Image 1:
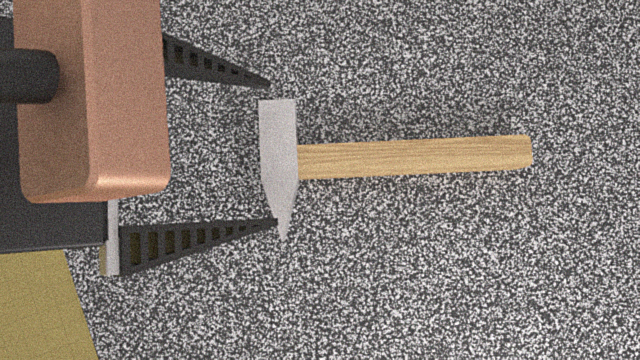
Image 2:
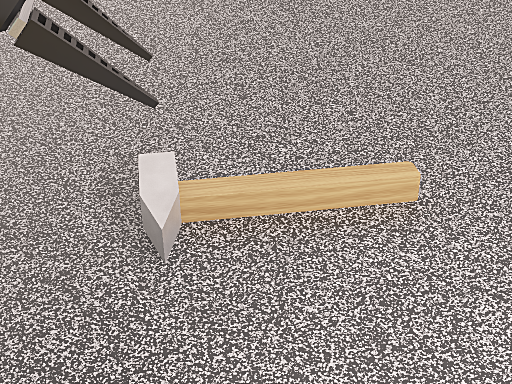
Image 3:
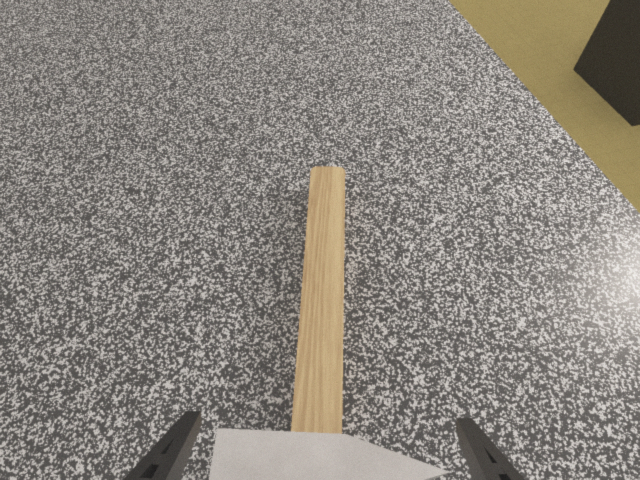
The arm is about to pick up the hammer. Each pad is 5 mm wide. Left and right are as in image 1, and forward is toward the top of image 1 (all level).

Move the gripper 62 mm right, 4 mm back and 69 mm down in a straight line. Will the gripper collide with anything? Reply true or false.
false
